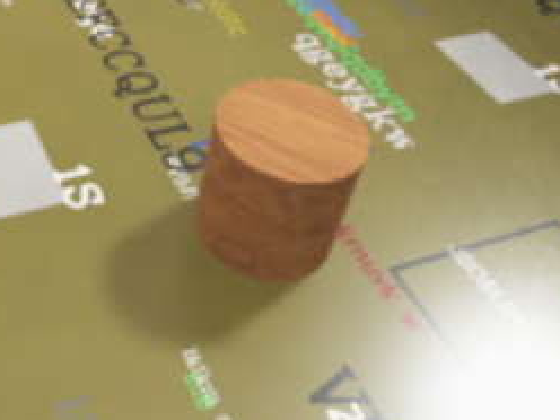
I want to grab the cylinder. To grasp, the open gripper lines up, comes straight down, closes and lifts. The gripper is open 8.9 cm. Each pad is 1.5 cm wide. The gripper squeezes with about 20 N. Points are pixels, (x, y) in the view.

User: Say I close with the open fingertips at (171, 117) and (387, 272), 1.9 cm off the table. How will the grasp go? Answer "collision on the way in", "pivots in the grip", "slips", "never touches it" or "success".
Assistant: success
